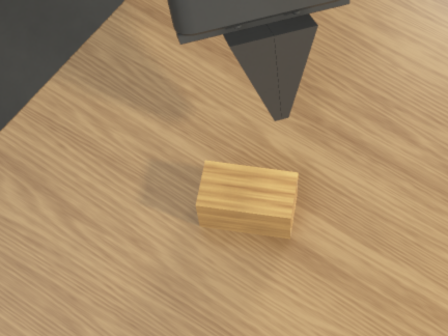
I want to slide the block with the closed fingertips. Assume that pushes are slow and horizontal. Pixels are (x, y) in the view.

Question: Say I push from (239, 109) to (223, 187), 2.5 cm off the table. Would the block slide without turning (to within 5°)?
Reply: No
